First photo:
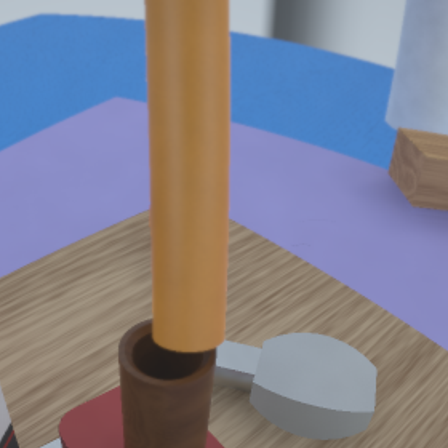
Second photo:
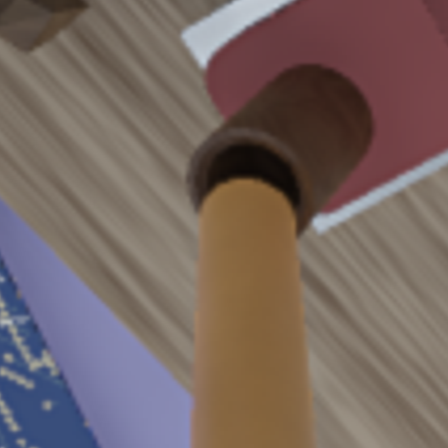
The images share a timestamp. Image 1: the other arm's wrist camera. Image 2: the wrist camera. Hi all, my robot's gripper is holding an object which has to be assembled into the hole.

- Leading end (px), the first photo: (188, 335)
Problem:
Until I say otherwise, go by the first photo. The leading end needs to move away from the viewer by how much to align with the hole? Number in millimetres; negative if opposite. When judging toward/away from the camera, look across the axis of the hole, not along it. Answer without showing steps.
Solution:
-0.6
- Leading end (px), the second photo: (247, 223)
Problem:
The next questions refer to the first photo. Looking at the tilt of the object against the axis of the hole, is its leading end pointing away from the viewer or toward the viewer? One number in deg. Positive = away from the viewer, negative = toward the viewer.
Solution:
-17.5
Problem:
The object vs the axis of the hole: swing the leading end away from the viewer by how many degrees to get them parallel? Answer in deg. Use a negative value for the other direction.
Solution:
17.5
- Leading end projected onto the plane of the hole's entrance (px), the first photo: (188, 348)
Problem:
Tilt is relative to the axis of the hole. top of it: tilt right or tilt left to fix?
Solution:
right
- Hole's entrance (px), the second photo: (250, 190)
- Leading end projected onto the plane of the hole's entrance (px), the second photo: (254, 216)
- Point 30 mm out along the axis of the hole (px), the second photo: (187, 257)
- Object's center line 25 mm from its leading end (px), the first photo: (189, 214)
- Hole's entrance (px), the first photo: (167, 349)
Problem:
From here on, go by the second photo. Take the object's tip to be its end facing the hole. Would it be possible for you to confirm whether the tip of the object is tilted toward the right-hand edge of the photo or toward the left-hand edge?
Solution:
It is tilted toward the left-hand edge.
